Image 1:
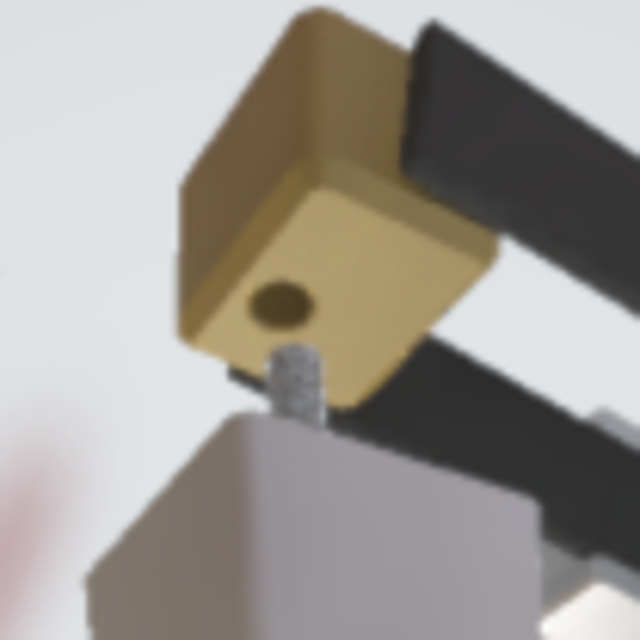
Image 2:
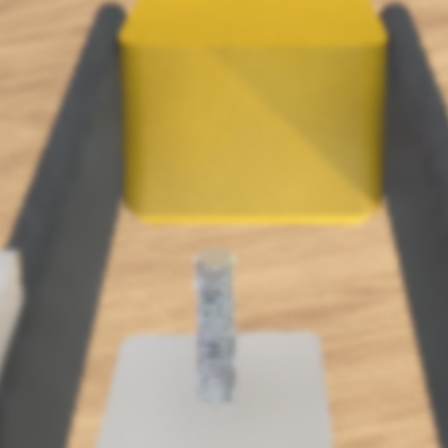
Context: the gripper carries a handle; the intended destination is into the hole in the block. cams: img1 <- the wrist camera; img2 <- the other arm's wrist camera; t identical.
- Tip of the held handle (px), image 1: [293, 360]
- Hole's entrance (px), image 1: [281, 307]
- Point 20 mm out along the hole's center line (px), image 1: [281, 450]
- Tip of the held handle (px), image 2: [213, 256]
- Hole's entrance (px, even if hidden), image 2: [273, 169]
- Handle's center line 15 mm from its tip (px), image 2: [216, 349]
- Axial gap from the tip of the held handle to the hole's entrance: 16 mm
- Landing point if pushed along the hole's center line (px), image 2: [213, 158]
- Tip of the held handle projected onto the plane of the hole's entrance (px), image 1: [293, 244]
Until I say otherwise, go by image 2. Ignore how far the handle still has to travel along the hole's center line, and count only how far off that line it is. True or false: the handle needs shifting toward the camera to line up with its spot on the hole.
True
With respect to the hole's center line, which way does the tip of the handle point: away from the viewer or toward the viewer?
Away
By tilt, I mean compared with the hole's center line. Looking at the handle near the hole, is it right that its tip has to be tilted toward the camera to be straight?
Yes
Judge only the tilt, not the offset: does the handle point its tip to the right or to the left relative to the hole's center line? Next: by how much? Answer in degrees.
1° left
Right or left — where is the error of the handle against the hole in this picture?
Left
